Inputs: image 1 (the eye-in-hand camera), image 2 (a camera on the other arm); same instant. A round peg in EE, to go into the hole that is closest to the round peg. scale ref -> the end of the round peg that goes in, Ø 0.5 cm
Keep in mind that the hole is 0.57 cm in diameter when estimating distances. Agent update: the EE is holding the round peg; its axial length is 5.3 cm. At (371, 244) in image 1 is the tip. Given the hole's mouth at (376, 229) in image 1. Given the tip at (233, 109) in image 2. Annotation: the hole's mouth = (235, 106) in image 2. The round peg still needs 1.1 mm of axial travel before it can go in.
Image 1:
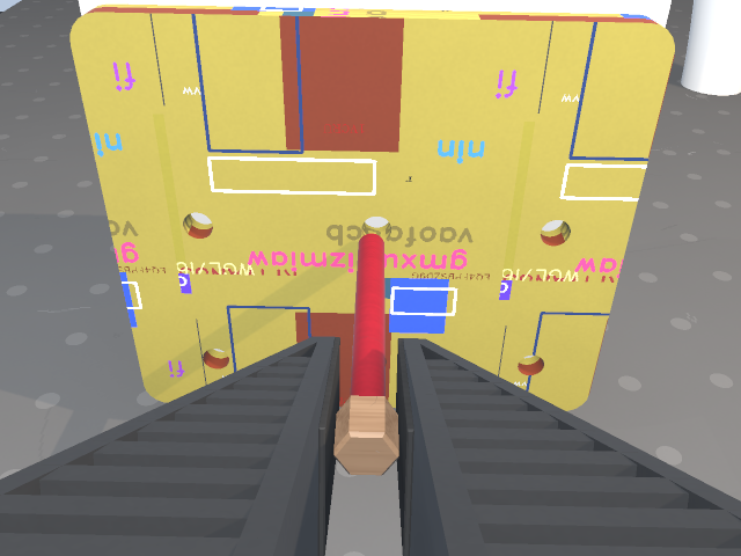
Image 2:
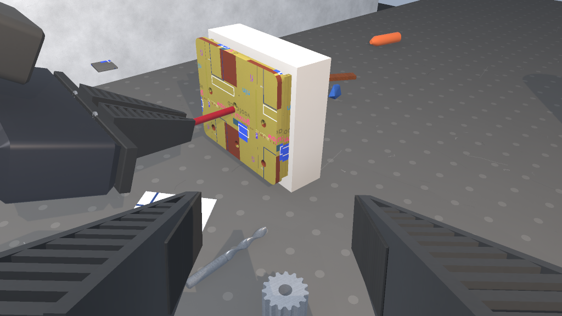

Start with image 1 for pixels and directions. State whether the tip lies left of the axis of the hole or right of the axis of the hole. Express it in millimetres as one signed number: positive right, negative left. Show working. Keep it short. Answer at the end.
Tip at (371, 244), hole at (376, 229)
Gap along the axis ≈ 1.1 mm
Pushed straight in, it lands at (371, 241)
Its miss has a component of 4.9 px left
Scale that way ≈ 5.24 px/mm
Offset = 4.9 / 5.24 = 0.9 mm
Final answer: -0.9

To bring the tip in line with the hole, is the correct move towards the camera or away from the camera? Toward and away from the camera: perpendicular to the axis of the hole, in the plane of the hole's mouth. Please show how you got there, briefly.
Image 1: tip at (371, 244), hole at (376, 229)
Image 2: tip at (233, 109), hole at (235, 106)
Let g be the gap along the axis, d the offset away from image 1's camera, and s the offset to the right in image 1
s ≈ -0.9 mm
In image 1 it looks 2.9 mm out along the axis: 0.49 g + 0.87 d + 0.01 s = 2.9
In image 2 it looks 2.0 mm out along the axis: 0.87 g + 0.25 d - 0.43 s = 2.0
Solving: g = 1.1 mm, d = 2.7 mm
Final answer: Towards
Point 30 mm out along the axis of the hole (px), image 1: (375, 325)
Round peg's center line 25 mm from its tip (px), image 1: (369, 324)
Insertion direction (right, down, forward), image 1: [0.01, -0.55, 0.84]
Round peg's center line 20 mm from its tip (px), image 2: (209, 117)
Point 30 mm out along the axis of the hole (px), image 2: (199, 117)
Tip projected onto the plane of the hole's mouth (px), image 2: (234, 108)
